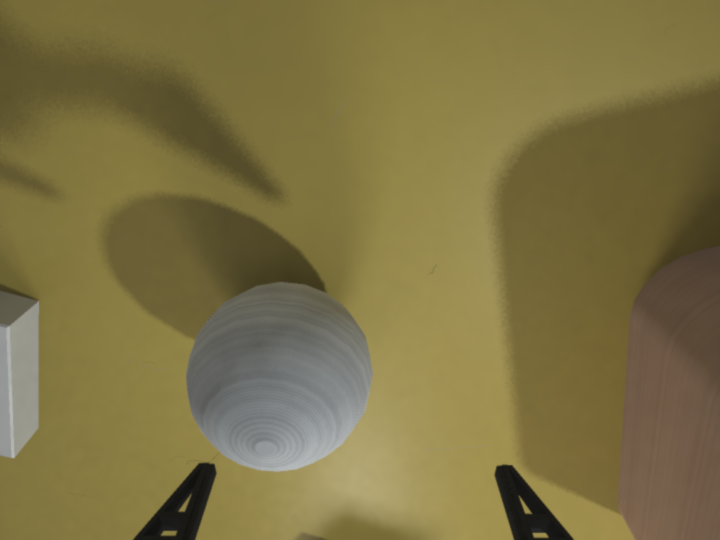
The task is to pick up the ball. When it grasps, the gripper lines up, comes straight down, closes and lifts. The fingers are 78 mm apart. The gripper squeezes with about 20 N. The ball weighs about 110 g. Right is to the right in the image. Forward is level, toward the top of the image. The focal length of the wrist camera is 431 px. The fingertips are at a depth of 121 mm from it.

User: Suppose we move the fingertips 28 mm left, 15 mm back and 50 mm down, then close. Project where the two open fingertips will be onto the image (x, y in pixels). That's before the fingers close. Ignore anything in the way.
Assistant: (187, 381) and (383, 382)

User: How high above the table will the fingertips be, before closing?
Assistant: 36 mm

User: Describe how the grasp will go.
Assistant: It's held firmly, and lifts cleanly.
